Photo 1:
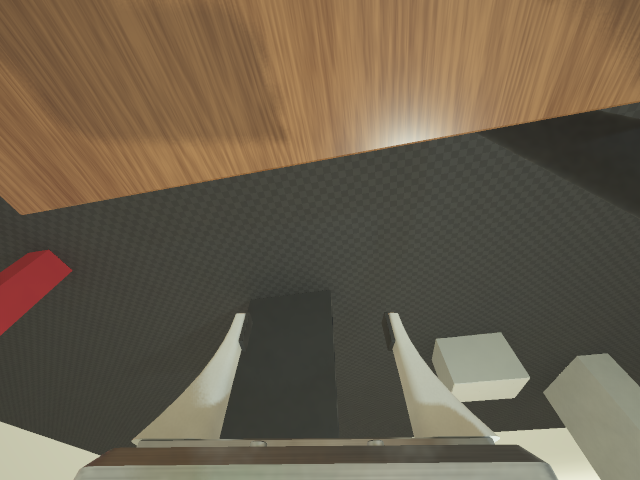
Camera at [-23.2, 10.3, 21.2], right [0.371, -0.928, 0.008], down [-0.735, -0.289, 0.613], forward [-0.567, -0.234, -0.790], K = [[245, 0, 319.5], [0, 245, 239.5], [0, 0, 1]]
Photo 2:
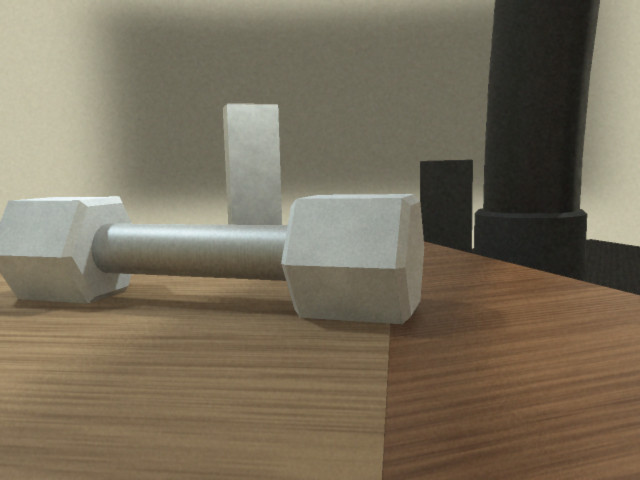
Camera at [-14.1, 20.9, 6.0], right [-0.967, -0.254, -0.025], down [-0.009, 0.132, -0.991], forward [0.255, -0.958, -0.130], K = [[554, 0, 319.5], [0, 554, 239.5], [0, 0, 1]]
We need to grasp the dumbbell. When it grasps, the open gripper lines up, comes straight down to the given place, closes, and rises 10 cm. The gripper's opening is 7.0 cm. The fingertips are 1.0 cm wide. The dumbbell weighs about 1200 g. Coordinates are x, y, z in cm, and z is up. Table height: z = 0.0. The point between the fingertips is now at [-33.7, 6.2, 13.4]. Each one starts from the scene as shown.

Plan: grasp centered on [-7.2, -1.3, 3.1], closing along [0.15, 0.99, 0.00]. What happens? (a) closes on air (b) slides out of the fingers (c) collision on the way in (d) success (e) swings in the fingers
b

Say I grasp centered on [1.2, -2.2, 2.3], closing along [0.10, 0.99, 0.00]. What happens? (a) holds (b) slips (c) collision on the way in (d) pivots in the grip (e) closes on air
d

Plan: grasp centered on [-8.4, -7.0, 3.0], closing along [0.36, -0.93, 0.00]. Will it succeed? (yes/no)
no

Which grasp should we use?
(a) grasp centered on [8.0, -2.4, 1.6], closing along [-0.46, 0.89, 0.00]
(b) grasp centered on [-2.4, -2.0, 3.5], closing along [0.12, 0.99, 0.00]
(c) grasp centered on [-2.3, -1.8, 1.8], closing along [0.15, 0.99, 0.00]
(c)

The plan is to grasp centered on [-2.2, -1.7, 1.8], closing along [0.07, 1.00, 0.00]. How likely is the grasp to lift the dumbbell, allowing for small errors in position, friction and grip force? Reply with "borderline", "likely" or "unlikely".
likely
